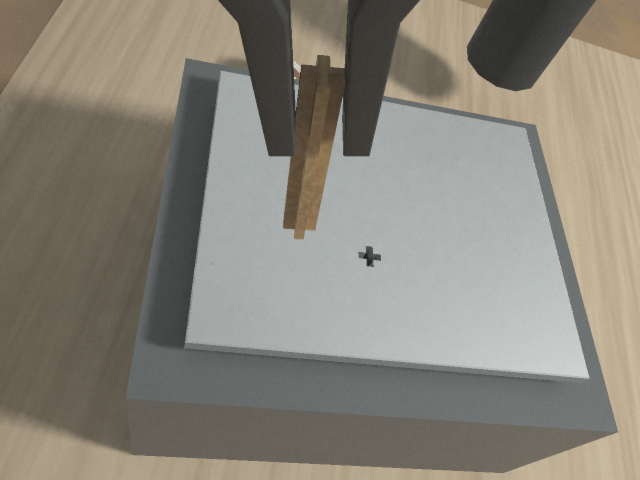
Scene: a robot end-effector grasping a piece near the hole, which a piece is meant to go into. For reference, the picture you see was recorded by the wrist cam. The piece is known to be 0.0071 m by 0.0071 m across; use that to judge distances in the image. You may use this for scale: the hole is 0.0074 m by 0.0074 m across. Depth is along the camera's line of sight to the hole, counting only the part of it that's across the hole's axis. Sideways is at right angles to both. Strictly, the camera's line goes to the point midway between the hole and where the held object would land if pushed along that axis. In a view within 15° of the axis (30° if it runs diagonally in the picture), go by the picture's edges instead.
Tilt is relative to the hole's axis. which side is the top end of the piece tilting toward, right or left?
left
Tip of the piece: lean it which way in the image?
Left
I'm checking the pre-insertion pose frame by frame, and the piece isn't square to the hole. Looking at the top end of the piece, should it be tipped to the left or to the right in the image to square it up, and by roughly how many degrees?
To the right, about 7°
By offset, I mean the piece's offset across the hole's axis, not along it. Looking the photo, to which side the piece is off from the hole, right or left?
Left
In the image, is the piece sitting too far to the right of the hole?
No
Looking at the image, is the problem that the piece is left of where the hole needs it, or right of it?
It's left of it.
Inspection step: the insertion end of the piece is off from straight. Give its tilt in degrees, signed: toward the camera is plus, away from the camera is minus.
-3°
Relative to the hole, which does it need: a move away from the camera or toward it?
away
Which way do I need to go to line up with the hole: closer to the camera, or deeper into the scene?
Deeper into the scene.
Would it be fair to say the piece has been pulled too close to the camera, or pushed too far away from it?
pulled
